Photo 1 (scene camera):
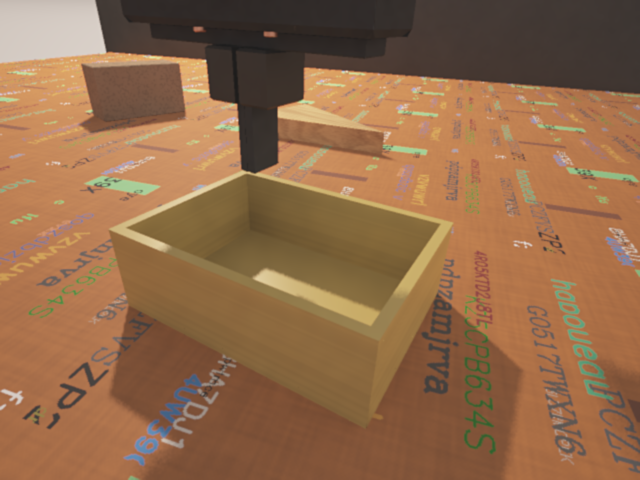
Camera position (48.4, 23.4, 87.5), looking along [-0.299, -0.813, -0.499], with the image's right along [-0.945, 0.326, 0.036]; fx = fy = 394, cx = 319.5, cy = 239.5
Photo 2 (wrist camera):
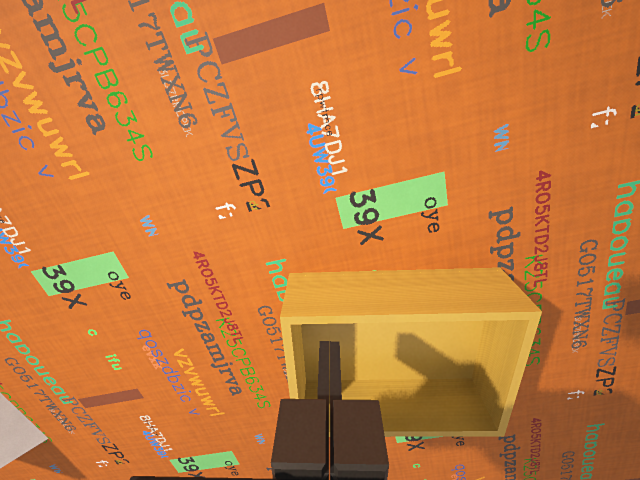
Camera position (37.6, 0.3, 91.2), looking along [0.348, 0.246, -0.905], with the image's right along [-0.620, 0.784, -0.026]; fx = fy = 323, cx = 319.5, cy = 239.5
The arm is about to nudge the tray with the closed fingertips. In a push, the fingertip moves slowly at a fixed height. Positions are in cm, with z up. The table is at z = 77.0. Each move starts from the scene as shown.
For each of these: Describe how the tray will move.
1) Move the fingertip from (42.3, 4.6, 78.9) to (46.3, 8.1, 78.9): It slides, and turns counterclockwise by about 25° (seen from above).
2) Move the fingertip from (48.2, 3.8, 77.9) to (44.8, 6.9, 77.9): It slides, and turns clockwise by about 15° (seen from above).
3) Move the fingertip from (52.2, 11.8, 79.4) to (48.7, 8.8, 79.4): It slides, and turns clockwise by about 20° (seen from above).
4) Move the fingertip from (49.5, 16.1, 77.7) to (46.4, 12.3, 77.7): It slides along with almost no turn.
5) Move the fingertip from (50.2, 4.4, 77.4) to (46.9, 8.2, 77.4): It slides along with almost no turn.
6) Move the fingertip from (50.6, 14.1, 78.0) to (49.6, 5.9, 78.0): It slides, and turns clockwise by about 30° (seen from above).
